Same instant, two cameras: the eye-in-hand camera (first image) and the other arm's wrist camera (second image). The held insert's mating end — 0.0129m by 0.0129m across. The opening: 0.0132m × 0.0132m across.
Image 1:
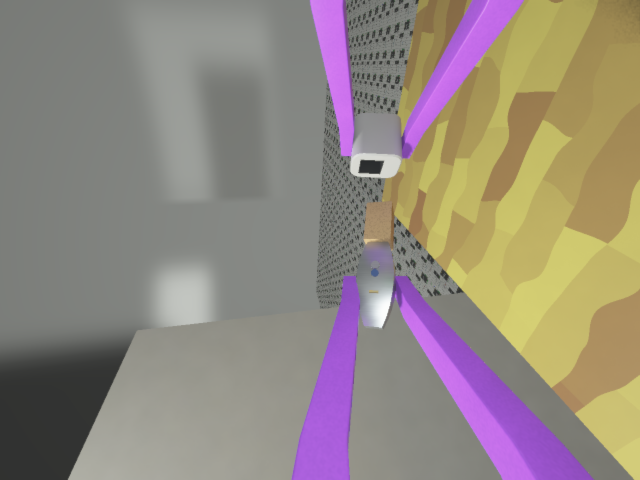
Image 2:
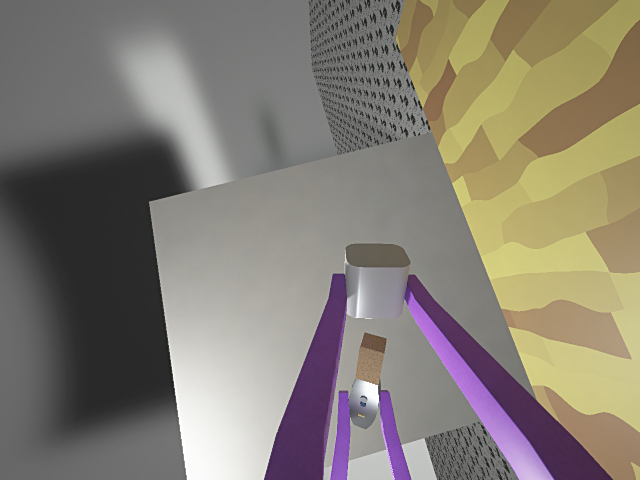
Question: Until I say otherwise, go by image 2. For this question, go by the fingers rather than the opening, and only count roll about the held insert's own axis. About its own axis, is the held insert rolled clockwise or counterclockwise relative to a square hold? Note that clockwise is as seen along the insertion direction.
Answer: Counterclockwise
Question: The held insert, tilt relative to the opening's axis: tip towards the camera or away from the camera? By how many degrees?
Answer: Away, 7.4°
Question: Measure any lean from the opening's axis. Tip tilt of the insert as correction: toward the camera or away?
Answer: As correction, the tip should be tilted 7.4° toward the camera.
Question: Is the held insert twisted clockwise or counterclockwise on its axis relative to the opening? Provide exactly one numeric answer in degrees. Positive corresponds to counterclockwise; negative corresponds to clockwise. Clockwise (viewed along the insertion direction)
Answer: +18.3
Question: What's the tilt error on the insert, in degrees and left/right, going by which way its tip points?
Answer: 2.6° right
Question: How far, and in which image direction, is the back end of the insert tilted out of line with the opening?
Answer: 2.6° to the left
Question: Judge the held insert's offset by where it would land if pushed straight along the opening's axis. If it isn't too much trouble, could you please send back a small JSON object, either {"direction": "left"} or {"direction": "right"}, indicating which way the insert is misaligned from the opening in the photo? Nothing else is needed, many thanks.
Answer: {"direction": "right"}
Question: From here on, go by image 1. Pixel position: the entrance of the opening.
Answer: (370, 167)
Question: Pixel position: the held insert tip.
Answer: (380, 208)
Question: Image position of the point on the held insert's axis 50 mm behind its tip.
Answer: (375, 299)
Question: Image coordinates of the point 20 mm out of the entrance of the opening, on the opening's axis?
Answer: (370, 198)
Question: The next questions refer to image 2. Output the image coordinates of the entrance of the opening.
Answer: (366, 303)
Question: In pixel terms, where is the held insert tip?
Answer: (373, 342)
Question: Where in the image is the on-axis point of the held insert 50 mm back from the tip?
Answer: (362, 408)
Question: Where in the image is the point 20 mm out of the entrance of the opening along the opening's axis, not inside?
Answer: (363, 333)
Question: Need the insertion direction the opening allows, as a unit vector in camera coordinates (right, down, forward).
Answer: [-0.01, -0.90, -0.44]
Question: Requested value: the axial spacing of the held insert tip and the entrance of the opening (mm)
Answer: 26.1 mm
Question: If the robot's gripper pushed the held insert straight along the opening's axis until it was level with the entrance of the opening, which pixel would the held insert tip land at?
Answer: (378, 304)
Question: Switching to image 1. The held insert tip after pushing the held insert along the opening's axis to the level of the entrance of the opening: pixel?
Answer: (381, 167)
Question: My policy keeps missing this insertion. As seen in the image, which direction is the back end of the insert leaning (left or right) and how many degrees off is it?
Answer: Left, 2.9 degrees
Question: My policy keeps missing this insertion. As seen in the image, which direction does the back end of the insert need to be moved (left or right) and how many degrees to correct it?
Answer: Right, 2.9 degrees
